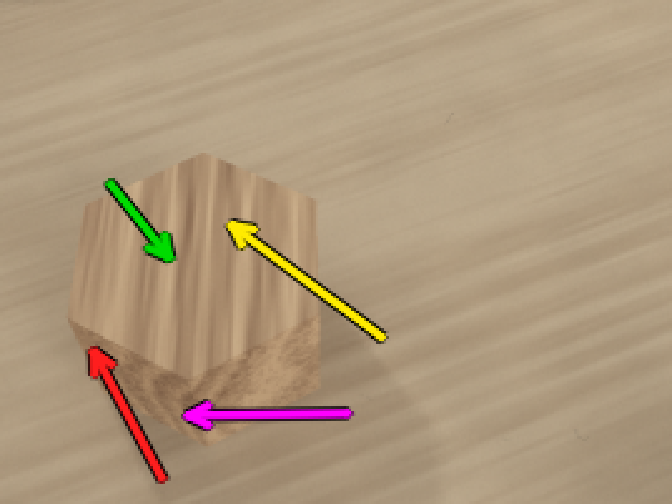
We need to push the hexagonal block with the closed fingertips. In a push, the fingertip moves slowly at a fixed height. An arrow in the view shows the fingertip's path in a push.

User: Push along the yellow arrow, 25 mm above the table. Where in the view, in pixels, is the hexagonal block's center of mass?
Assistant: (205, 299)

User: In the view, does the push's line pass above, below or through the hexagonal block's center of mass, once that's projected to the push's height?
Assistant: Above it

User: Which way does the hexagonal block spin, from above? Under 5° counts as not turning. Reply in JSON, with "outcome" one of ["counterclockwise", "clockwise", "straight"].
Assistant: {"outcome": "counterclockwise"}
